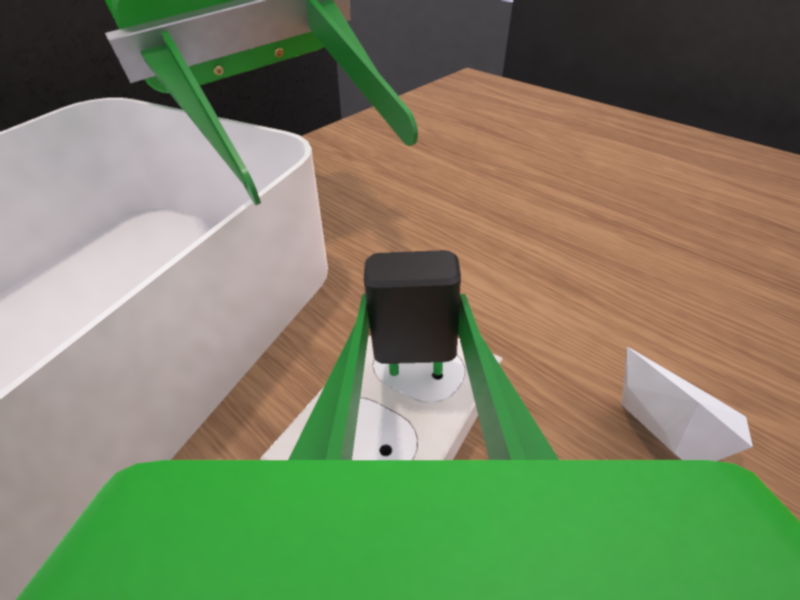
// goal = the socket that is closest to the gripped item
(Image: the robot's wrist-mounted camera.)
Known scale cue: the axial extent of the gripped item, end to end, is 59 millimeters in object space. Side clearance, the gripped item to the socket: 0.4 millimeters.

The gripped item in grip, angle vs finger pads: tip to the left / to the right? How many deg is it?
right, 3°

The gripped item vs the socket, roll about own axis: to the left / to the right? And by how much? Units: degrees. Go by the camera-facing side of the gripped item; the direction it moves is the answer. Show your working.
Across its tip, its midline runs from x=389, y=373 to x=442, y=371
Matched to the socket, that would run from x=393, y=362 to x=439, y=382
So it's rolled about 32° to the right
Final answer: right, 32°

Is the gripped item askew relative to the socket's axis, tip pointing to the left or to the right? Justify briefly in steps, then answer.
Tip at x=416, y=372
50 mm back along its center line: x=412, y=284
If it were straight, that would be at x=419, y=286
The difference has a component of 7.1 px to the left
At about 2.75 px/mm, that's 7.1 / 2.75 = 2.6 mm
Its rear end leans asin(2.6 / 50) = 3° that way, so its tip points to the right
Final answer: right

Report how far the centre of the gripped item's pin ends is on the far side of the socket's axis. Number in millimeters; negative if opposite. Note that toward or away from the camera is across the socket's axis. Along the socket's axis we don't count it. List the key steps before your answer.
Tip at x=416, y=372, socket at x=418, y=366
Gap along the axis ≈ 0.7 mm
Pushed straight in, it lands at x=416, y=373
Its miss has a component of 7.2 px nearer to the camera
Scale that way ≈ 1.81 px/mm
Offset = 7.2 / 1.81 = 4.0 mm
Final answer: -4.0

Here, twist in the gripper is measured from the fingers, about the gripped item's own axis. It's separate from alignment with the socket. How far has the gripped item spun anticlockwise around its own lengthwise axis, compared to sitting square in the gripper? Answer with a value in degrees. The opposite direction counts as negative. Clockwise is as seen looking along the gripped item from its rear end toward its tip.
0

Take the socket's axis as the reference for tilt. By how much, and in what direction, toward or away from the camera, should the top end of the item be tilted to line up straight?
2° toward the camera

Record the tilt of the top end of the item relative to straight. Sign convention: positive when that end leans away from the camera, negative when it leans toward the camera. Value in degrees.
2°

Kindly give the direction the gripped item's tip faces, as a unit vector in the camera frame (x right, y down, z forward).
[0.05, 0.75, 0.66]

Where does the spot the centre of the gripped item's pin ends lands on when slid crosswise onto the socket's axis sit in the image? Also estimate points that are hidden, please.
x=418, y=365

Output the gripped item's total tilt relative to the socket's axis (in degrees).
3°
